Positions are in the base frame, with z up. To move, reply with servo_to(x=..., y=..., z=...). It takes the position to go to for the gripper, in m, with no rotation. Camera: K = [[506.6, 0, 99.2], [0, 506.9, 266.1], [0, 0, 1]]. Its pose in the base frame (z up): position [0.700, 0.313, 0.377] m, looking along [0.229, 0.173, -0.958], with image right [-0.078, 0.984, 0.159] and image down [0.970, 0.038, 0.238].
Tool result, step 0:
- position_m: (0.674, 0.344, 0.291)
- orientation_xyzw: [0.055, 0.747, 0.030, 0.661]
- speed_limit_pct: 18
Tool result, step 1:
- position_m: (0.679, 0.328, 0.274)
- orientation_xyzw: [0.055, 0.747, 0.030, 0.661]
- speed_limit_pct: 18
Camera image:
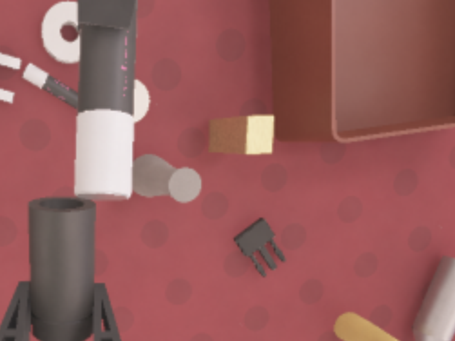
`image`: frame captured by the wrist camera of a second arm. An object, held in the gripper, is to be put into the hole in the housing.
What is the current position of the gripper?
(0.679, 0.328, 0.274)
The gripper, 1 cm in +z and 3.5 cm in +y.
servo_to(x=0.679, y=0.363, z=0.284)
